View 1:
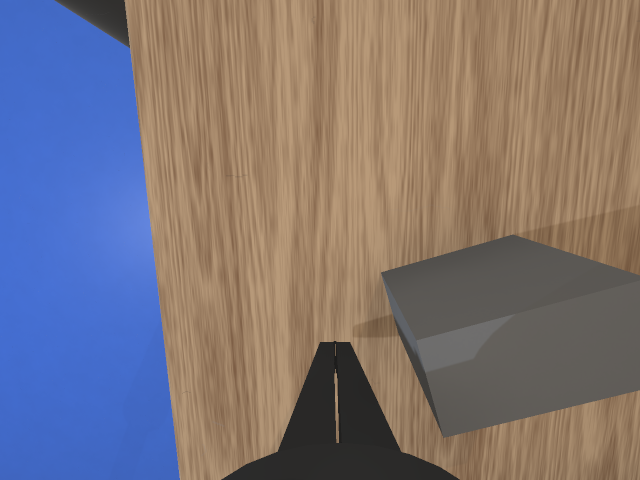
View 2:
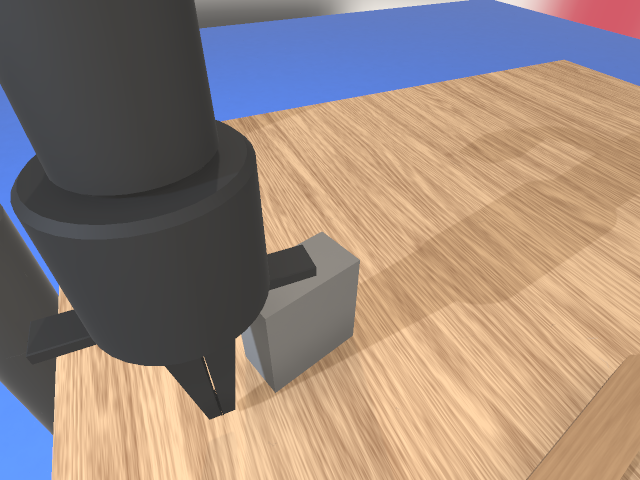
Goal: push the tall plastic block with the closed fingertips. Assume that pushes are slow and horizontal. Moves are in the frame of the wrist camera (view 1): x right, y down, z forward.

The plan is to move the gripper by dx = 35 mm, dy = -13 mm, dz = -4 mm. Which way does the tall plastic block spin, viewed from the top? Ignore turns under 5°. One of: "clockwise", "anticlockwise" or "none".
none
